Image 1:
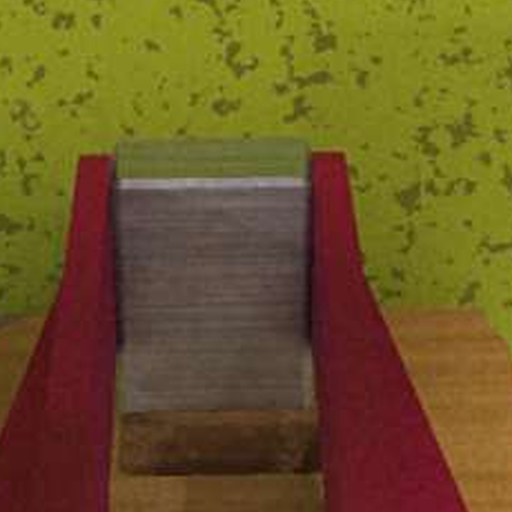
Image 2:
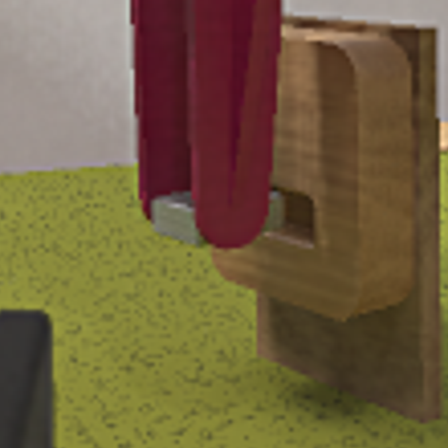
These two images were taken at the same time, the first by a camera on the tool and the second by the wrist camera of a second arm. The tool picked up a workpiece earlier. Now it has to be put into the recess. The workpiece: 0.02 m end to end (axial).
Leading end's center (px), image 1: (215, 388)
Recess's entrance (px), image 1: (224, 432)
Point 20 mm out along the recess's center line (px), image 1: (221, 213)
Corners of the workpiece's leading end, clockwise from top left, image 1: (128, 367), (301, 364), (305, 410), (125, 413)
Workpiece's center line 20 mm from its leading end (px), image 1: (211, 158)
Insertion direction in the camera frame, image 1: [0.01, 0.90, 0.44]
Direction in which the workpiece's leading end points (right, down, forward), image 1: [0.01, 0.90, 0.44]
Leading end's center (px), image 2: (259, 204)
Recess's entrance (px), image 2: (283, 214)
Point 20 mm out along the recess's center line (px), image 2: (201, 232)
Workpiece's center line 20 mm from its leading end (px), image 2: (174, 222)
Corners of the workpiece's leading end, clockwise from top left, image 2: (237, 184), (282, 195), (283, 226), (238, 213)
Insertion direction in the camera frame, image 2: [0.79, -0.05, 0.61]
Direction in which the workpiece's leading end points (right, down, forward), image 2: [0.79, -0.05, 0.61]
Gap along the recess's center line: 6.3 mm
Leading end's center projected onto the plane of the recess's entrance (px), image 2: (285, 199)
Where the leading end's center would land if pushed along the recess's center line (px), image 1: (216, 456)
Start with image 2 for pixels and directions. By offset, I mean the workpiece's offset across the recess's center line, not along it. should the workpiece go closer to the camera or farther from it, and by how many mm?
farther from the camera, 1.5 mm
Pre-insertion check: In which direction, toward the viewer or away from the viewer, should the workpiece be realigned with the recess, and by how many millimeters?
Away from the viewer, 1.5 mm
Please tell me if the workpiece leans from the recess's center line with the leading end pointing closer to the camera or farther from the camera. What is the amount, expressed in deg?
0 deg
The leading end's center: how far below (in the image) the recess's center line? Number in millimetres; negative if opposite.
-2.6
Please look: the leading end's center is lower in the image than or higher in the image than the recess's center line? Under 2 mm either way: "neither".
Higher
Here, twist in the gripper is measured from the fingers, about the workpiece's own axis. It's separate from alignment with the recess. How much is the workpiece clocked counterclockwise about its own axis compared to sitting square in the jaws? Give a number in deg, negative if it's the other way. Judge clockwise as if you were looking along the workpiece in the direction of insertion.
0
